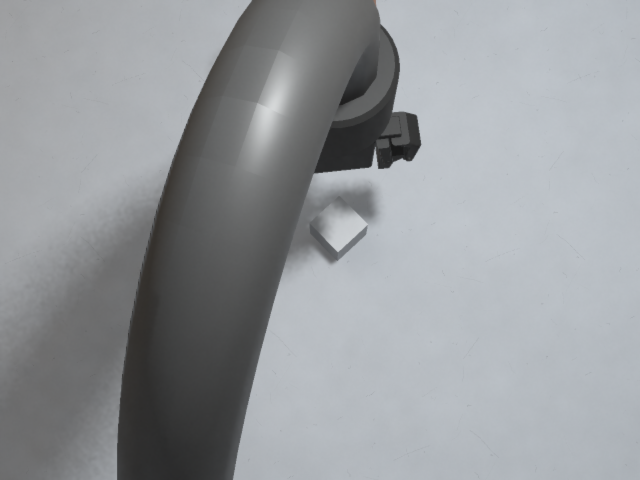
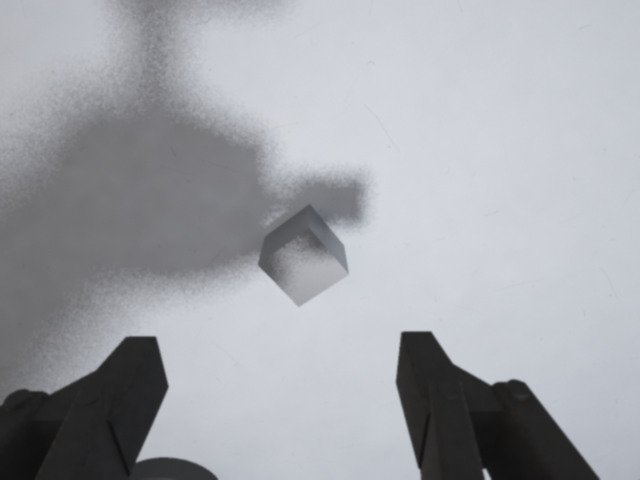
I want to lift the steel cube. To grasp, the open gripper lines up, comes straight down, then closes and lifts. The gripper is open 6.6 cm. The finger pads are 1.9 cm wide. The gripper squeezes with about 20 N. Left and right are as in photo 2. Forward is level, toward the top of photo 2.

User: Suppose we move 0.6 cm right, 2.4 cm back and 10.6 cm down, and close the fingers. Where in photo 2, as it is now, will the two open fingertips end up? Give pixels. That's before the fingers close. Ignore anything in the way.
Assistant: (247, 257) and (365, 256)

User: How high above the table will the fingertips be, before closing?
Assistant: 1.8 cm

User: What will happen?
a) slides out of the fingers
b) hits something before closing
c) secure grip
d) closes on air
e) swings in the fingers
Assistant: c
